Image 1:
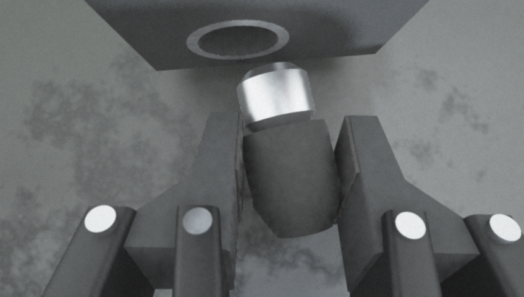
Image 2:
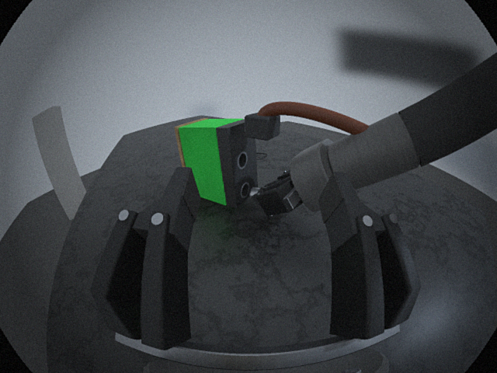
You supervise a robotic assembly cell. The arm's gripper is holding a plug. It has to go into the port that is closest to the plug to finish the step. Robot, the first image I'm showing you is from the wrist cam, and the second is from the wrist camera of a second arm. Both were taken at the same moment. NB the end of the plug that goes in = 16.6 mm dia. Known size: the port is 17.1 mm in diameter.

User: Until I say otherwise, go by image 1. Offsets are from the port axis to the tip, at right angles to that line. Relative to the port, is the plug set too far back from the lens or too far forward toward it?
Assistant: Too far back from the lens, 6.7 mm.
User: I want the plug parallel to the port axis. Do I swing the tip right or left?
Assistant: right
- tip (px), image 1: [269, 71]
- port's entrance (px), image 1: [238, 42]
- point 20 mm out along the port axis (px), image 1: [246, 136]
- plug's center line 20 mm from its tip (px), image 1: [287, 156]
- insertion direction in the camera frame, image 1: [-0.08, -0.99, 0.06]
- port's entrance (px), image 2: [245, 190]
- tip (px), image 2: [251, 192]
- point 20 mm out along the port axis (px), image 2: [258, 193]
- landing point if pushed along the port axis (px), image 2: [247, 192]
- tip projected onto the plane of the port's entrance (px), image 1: [267, 50]
